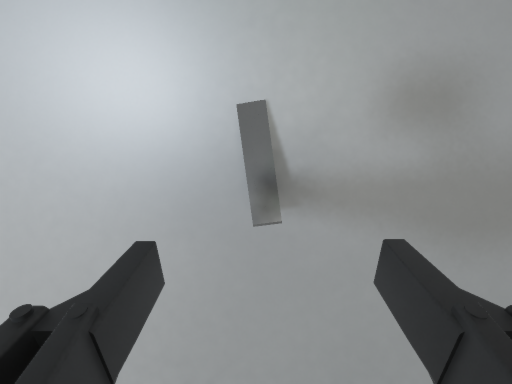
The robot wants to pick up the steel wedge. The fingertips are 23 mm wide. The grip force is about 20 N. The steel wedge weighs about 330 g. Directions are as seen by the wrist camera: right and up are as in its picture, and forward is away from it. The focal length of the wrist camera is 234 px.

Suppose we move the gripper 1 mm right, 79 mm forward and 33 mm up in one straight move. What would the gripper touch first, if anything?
Nothing
